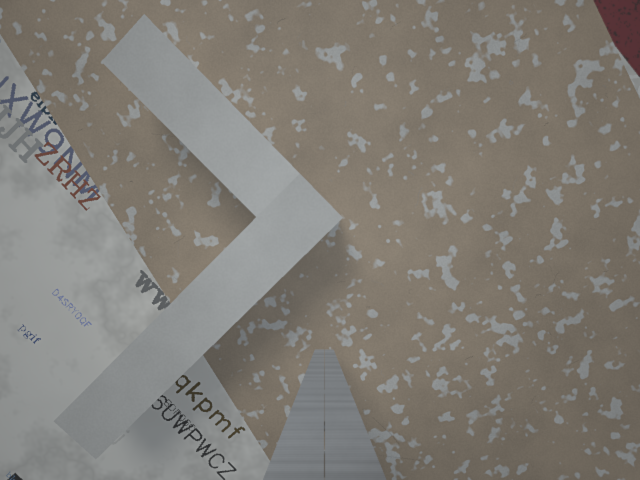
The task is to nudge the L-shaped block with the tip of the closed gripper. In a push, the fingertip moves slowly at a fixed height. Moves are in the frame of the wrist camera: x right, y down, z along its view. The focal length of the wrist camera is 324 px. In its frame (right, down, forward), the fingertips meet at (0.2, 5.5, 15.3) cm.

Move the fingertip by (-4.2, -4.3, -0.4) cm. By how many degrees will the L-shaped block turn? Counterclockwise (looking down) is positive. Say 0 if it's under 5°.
0

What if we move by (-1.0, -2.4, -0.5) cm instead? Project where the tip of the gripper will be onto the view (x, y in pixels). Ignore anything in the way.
(301, 306)

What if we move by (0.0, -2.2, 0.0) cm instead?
(324, 309)

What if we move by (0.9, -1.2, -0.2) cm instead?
(343, 332)

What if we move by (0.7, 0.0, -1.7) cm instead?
(340, 370)
